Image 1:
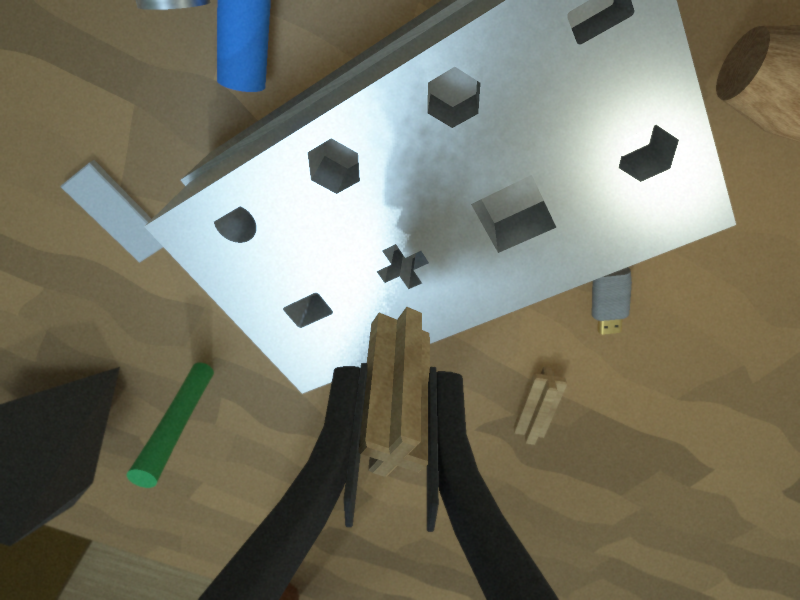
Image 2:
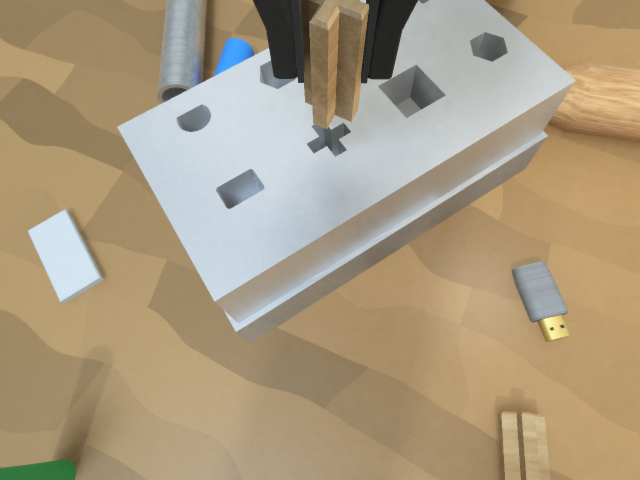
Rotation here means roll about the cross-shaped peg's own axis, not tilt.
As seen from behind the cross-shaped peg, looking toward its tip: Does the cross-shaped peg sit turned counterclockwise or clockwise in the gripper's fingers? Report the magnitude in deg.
26° clockwise
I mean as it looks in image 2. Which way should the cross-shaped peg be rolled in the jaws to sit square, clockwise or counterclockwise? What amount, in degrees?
26° counterclockwise
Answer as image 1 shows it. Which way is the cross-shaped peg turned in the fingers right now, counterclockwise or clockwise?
Clockwise
